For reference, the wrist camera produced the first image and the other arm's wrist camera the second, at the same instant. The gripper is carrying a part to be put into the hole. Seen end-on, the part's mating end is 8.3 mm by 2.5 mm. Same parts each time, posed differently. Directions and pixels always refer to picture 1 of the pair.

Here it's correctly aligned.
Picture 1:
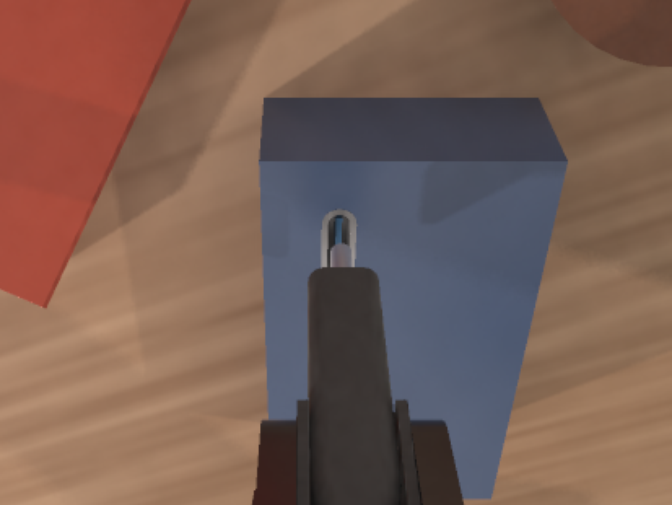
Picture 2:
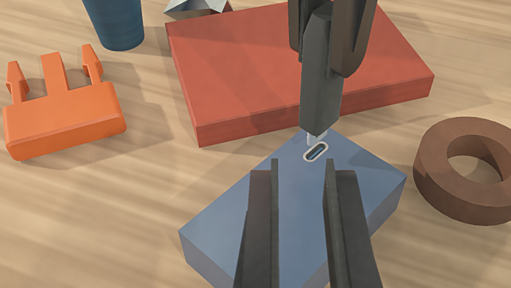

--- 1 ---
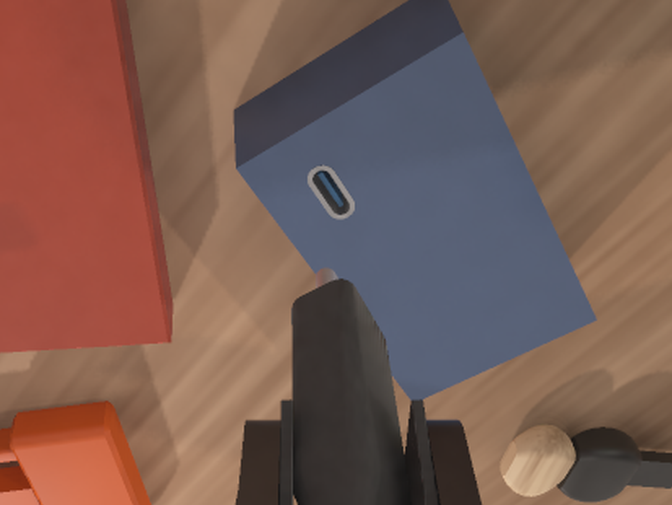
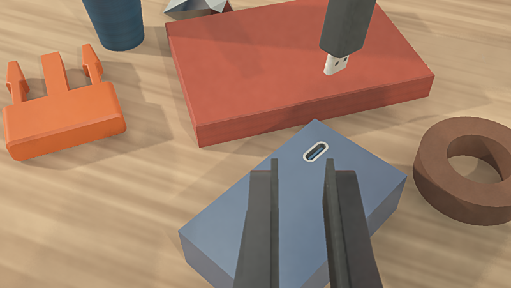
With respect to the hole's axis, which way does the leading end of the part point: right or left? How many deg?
Right, 2.1°
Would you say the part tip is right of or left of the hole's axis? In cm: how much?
Left, 0.16 cm
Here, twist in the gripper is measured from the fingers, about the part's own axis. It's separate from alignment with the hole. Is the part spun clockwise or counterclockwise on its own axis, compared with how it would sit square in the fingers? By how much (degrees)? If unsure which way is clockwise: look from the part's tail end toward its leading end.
Counterclockwise, 29.0°
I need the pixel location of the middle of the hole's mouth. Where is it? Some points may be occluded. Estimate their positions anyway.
(331, 192)
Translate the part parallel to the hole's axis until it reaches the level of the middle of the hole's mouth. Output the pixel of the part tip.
(316, 167)
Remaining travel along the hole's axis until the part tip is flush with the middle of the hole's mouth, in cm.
2.95 cm

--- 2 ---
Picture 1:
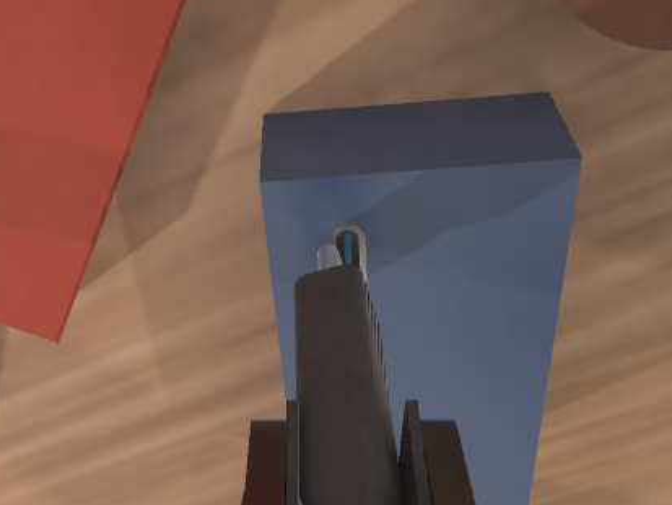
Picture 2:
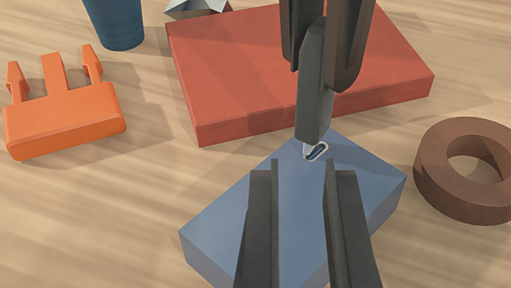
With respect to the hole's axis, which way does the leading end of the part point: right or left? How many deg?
Left, 0.8°
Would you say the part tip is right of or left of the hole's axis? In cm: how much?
Left, 0.17 cm
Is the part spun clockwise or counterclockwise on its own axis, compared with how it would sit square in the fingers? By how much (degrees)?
Counterclockwise, 17.5°
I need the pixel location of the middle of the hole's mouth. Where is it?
(348, 260)
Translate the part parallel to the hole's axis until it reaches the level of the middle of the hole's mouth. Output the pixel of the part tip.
(334, 265)
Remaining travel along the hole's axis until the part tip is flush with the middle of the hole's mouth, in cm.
0.14 cm

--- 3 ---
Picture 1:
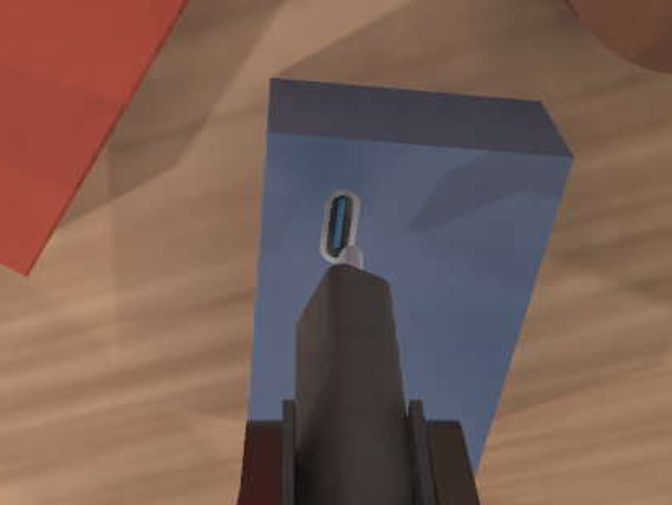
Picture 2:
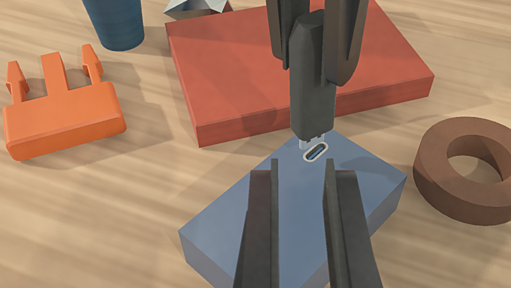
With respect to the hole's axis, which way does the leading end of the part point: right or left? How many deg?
Right, 1.2°
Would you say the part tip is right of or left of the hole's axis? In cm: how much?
Left, 0.05 cm
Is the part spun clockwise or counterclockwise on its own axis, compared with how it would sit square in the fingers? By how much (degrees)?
Clockwise, 24.9°
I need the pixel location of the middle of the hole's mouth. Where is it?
(339, 227)
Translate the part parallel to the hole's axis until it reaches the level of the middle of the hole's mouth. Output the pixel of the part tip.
(337, 246)
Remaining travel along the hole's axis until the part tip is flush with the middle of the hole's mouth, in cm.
0.60 cm

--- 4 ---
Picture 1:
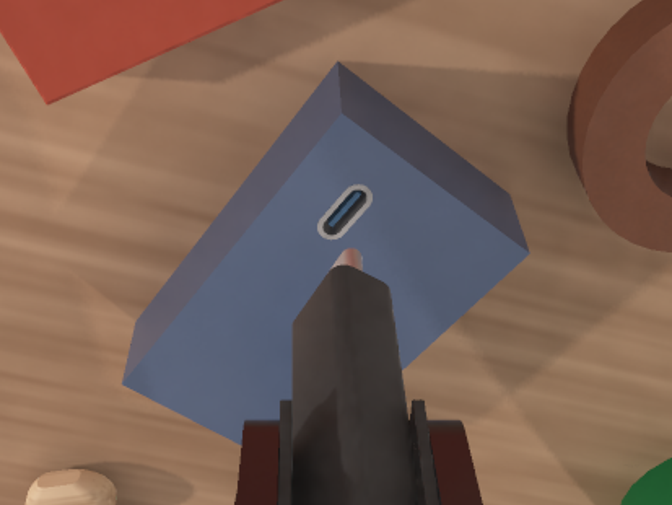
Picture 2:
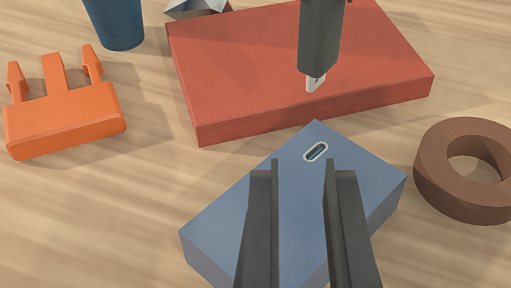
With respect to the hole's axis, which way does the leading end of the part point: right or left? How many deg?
Left, 0.5°
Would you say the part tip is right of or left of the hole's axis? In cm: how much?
Left, 0.14 cm
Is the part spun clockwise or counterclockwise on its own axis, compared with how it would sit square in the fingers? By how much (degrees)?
Clockwise, 30.2°
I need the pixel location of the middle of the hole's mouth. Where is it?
(344, 212)
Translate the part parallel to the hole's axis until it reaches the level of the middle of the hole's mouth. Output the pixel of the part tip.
(333, 180)
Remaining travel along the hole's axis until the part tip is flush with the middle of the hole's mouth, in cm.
2.28 cm

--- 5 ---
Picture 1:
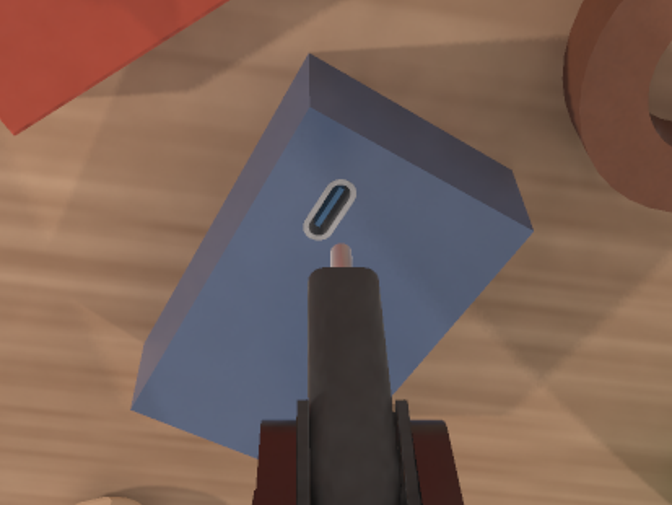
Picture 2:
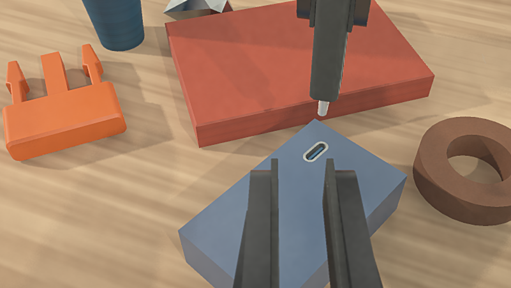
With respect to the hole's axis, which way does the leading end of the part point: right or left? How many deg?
0.0°
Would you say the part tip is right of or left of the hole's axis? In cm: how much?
Right, 0.10 cm
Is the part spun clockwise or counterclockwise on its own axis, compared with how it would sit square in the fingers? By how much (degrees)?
0.0°
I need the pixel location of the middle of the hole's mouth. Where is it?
(329, 210)
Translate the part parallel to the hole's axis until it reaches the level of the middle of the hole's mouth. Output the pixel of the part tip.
(335, 198)
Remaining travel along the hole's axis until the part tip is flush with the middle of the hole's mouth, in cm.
1.75 cm
